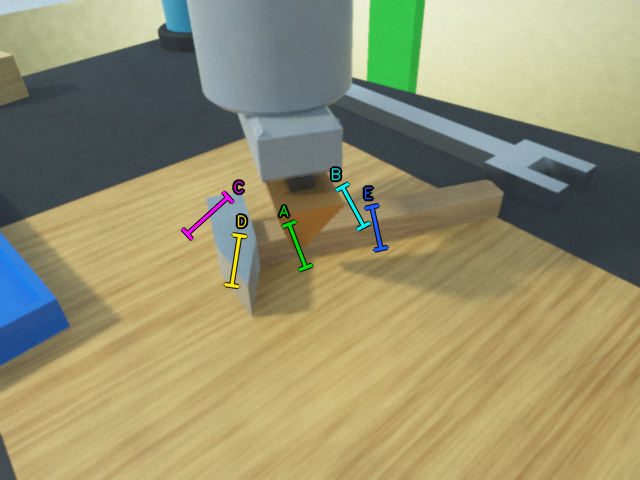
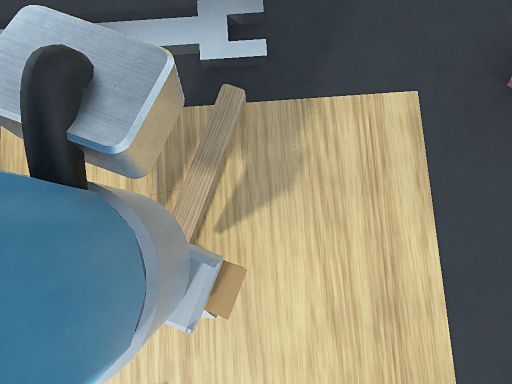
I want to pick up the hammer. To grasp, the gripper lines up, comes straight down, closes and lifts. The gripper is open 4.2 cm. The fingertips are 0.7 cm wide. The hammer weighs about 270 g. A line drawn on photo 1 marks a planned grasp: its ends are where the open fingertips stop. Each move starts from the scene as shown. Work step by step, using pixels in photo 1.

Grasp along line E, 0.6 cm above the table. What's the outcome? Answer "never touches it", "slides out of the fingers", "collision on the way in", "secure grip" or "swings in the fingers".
Open fingertips: (371, 206) and (380, 248)
Way in: clear.
The fingers overlap it by 1.0 cm from their tips.
Width at the pads: 2.0 cm
Once gripped, the pads press on it about 10° from head-on.
Weight: about 270 g
Center of mass: (251, 239), 7.5 cm horizontally from the middle of where it's gripped
That's more twist than the pads can resist.
Answer: swings in the fingers

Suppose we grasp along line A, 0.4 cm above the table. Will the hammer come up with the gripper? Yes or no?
Open fingertips: (289, 224) and (305, 267)
Way in: clear.
The fingers overlap it by 1.2 cm from their tips.
Width at the pads: 1.9 cm
Once gripped, the pads press on it head-on.
Weight: about 270 g
Center of mass: (251, 239), 2.5 cm horizontally from the middle of where it's gripped
The pads can hold that.
Answer: Yes
